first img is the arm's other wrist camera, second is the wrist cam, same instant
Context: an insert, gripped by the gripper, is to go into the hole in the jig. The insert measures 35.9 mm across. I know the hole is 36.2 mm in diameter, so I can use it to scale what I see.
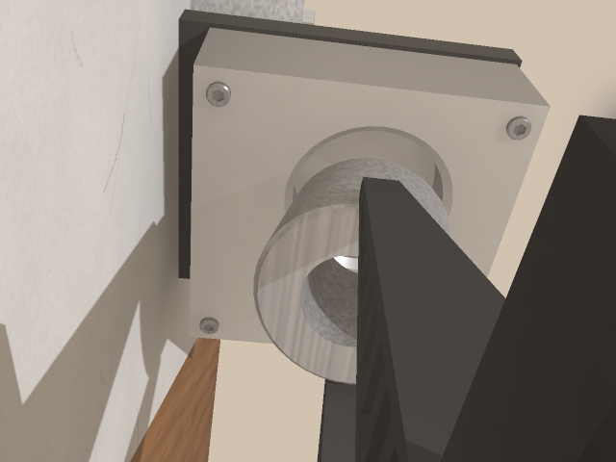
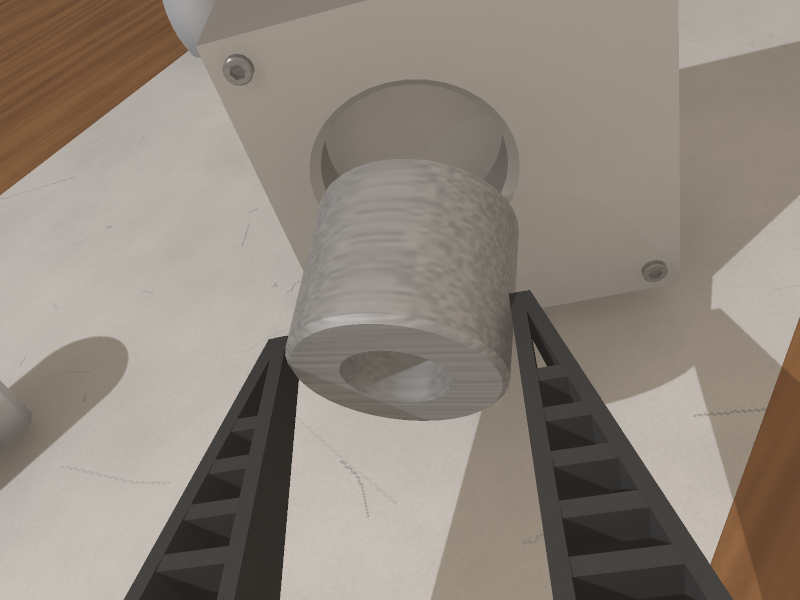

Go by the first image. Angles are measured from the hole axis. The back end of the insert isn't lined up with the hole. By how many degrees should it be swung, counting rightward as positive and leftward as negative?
+8.1°

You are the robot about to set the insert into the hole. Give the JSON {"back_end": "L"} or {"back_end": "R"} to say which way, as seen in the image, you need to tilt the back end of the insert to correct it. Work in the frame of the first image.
{"back_end": "R"}

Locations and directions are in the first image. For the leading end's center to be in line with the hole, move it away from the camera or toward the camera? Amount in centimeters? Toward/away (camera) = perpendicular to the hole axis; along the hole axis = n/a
away, 0.04 cm

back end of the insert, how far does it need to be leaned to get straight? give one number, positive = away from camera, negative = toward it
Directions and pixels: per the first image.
+14.0°

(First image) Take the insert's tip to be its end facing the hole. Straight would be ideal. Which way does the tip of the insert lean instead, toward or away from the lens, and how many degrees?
Away from the lens, 14.0°

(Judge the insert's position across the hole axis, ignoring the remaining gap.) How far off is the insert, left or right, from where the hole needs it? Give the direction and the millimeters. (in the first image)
1.4 mm left

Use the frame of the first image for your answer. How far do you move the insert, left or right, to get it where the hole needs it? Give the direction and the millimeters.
1.4 mm right
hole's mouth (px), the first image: (368, 203)
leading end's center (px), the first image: (366, 237)
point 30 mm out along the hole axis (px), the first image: (380, 284)
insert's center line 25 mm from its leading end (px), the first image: (354, 289)
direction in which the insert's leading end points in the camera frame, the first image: [0.18, -0.37, 0.91]
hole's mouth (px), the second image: (414, 176)
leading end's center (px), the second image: (417, 227)
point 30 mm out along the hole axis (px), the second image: (417, 281)
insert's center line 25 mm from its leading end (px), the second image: (399, 350)
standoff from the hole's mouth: 1.41 cm
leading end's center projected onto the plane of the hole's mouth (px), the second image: (416, 182)
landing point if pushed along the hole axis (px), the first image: (362, 203)
